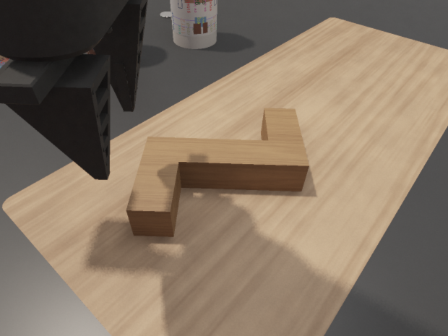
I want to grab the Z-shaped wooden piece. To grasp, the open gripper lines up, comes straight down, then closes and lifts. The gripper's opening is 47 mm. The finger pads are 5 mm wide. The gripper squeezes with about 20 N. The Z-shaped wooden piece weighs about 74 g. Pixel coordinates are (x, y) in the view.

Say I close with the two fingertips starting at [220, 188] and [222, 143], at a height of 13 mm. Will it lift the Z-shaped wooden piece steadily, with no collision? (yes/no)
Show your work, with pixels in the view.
Way in: clear.
The fingers overlap it by 13 mm from their tips.
Width at the pads: 24 mm
Once gripped, the pads press on it head-on.
Weight: about 74 g
Center of mass: [224, 164], 2 mm horizontally from the middle of where it's gripped
The pads can hold that.
Answer: yes
